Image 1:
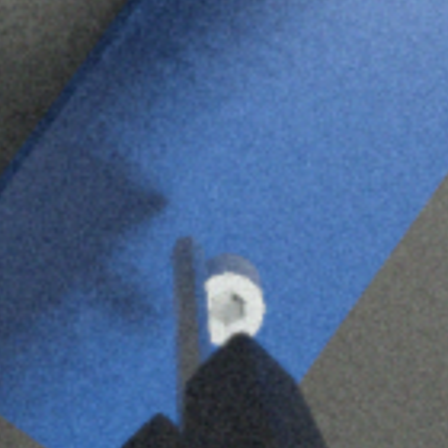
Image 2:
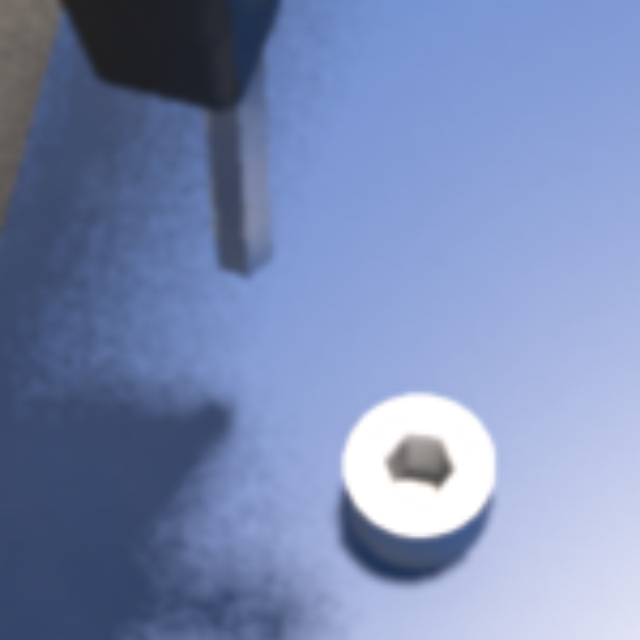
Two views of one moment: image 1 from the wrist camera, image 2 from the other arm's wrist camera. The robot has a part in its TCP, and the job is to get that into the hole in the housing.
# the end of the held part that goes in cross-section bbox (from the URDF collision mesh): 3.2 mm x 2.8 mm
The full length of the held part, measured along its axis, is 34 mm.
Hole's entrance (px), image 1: [228, 309]
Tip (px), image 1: [187, 249]
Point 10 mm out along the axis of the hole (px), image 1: [232, 371]
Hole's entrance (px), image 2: [419, 464]
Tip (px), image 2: [242, 252]
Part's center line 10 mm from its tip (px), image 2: [236, 142]
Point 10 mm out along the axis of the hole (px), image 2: [416, 365]
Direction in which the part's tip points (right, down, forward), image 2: [0.00, 0.70, 0.72]
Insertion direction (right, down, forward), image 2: [0.03, 0.70, 0.71]
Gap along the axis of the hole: 8.1 mm
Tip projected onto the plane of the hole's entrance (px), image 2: [251, 335]
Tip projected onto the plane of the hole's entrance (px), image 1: [186, 206]
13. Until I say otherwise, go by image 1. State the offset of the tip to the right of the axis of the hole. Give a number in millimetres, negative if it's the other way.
-3.8
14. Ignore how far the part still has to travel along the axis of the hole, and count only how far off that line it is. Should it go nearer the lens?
No
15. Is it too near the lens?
Yes
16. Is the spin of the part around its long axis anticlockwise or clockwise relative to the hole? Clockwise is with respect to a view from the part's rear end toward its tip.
Clockwise
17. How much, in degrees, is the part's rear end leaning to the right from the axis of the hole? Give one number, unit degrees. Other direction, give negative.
1
